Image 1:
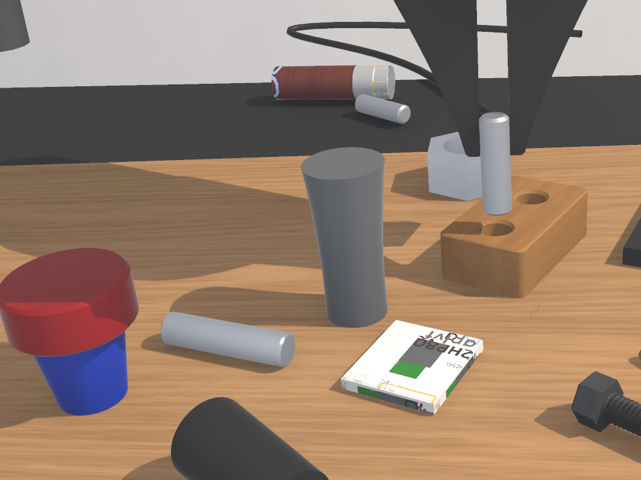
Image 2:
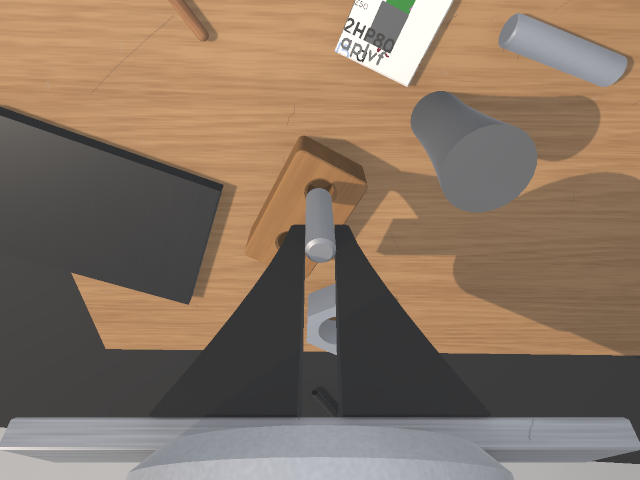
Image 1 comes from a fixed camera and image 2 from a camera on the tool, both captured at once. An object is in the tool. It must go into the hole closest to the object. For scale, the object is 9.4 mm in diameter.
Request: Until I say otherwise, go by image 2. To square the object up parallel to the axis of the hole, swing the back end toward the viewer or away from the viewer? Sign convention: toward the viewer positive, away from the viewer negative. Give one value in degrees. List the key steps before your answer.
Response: Tip at (318, 198)
30 mm back along its center line: (320, 246)
If it were straight, that would be at (318, 243)
The difference has a component of 3.6 px away from the viewer
At about 2.71 px/mm, that's 3.6 / 2.71 = 1.3 mm
Its back end leans asin(1.3 / 30) = 2° that way, so its tip points toward the viewer
So: 2
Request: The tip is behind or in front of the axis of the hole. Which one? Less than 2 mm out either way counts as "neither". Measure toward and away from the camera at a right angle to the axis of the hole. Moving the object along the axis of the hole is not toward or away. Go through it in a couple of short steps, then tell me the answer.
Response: Image 2: tip at (318, 198), hole at (320, 193)
Image 1: tip at (497, 211), hole at (495, 227)
Let g be the gap along the axis, d the offset away from image 2's camera, and s the offset to the right in image 2
s ≈ -0.7 mm
In image 2 it looks 1.8 mm out along the axis: 0.44 g + 0.9 d + 0.01 s = 1.8
In image 1 it looks 5.2 mm out along the axis: 0.89 g + 0.45 d - 0.01 s = 5.2
Solving: g = 6.4 mm, d = -1.1 mm
So: neither
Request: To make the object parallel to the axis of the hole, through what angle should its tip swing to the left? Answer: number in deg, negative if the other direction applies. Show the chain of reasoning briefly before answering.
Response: Tip at (318, 198)
30 mm back along its center line: (320, 246)
If it were straight, that would be at (318, 243)
The difference has a component of 2.0 px to the right
At about 3.28 px/mm, that's 2.0 / 3.28 = 0.6 mm
Its back end leans asin(0.6 / 30) = 1° that way, so its tip points to the left
So: -1
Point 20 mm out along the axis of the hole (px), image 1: (494, 172)
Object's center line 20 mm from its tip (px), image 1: (495, 154)
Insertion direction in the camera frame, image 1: [0.10, 0.89, 0.45]
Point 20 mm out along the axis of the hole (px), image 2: (320, 219)
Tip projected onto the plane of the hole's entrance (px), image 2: (318, 190)
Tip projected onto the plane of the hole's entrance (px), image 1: (497, 228)
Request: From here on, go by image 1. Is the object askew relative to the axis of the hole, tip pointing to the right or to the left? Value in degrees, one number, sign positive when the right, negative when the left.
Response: 1
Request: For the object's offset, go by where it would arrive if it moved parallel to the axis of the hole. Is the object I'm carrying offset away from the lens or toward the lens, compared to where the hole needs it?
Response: It's offset toward the lens.
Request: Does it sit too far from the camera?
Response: No.
